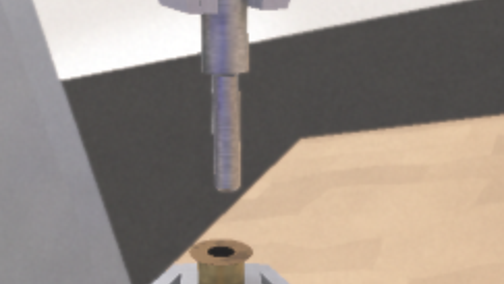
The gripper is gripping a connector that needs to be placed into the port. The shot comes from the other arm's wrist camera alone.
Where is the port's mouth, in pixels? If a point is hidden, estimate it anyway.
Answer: (221, 251)

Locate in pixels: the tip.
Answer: (227, 189)

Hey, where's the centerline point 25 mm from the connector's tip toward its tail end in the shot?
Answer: (223, 23)

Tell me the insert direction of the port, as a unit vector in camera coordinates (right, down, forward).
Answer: [0.00, 0.97, 0.23]

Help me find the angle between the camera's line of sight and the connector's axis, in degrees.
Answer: 75°

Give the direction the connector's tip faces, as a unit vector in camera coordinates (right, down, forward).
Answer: [0.02, 0.99, 0.15]

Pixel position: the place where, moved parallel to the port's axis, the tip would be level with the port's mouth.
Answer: (227, 250)

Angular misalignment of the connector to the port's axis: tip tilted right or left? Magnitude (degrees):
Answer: right, 1°
